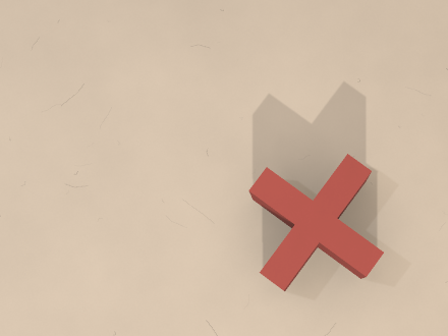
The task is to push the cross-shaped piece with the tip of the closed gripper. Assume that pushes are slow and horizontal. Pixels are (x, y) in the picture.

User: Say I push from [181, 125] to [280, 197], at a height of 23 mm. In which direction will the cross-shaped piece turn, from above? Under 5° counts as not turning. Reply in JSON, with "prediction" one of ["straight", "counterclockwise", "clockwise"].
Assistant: {"prediction": "straight"}
